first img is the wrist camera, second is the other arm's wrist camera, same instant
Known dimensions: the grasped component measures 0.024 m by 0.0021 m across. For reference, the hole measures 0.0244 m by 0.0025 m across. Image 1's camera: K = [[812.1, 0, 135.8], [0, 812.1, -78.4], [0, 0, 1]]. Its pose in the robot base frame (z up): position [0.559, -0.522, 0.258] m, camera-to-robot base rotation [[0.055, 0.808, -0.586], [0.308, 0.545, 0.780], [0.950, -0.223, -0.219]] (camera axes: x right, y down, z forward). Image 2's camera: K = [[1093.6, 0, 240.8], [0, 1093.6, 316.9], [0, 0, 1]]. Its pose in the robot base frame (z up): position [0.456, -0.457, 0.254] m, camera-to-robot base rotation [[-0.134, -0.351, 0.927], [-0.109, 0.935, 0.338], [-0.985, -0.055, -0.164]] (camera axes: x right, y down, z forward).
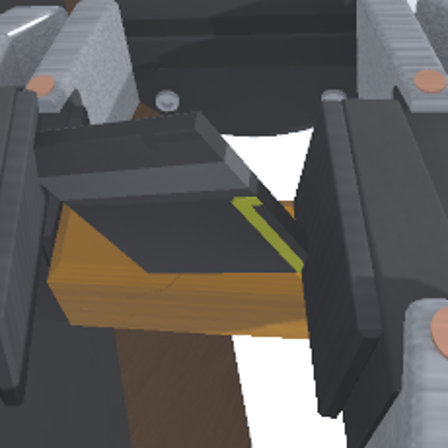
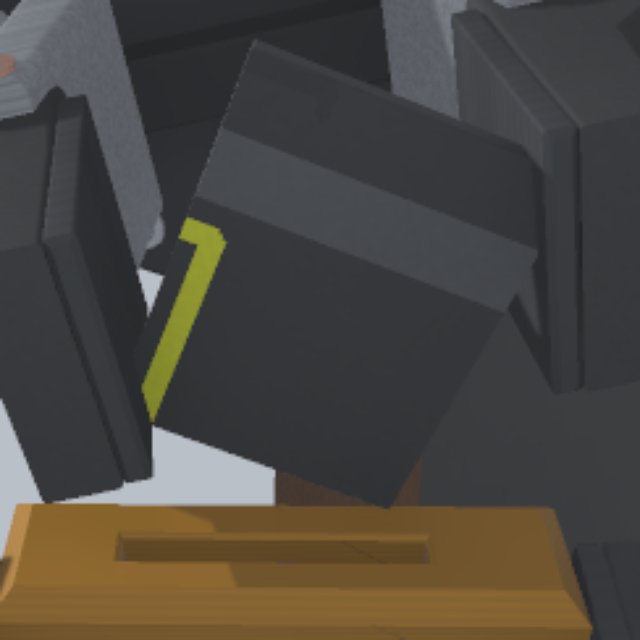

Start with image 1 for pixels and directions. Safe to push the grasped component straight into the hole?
Not yet. Swing the grasped component's rear end 20° right and 4° toward the camera, pivoting on its leading end. Roll it 6° counterclockwise, as seen from its rear end. Shift the grasped component 6.4 mm away from the camera. Then guide it straight in.
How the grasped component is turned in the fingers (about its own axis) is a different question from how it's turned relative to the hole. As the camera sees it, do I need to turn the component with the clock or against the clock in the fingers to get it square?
against
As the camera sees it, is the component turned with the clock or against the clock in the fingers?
with
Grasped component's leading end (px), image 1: (233, 265)
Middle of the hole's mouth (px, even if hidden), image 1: (225, 233)
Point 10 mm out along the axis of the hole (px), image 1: (216, 194)
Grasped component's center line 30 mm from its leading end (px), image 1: (104, 141)
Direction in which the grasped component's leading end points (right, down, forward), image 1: [0.51, 0.66, 0.56]
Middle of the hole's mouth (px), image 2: (274, 547)
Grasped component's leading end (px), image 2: (253, 455)
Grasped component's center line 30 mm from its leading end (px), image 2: (407, 134)
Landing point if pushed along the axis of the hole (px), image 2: (252, 493)
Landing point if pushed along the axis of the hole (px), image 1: (236, 280)
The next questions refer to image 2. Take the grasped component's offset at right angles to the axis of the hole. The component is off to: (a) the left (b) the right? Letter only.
a
